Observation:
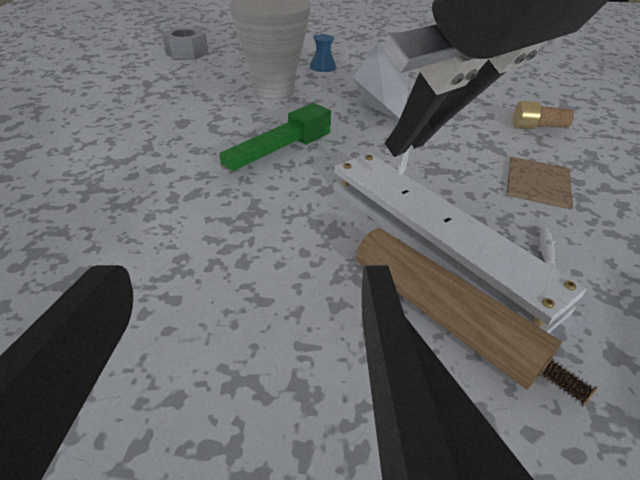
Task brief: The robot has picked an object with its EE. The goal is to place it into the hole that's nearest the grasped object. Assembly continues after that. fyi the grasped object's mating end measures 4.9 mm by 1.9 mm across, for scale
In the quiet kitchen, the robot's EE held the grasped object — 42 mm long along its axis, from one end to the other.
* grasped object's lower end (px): (400, 174)
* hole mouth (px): (405, 191)
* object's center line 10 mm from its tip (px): (403, 158)
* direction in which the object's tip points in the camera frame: [-0.05, 0.76, 0.64]
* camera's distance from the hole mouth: 26.0 cm
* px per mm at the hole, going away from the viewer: 1.0
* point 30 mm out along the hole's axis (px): (413, 145)
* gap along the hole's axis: 12 mm
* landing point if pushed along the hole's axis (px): (397, 192)

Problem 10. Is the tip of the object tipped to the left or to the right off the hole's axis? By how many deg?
left, 1°

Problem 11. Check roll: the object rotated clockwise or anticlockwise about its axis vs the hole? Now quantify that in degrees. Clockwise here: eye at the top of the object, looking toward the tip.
Unclear from this view: probably between 10° clockwise and 39° anticlockwise. A closer look or another angle would help.

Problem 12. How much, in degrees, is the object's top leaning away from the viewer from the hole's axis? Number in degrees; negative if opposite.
1
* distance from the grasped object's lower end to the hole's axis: 4 mm
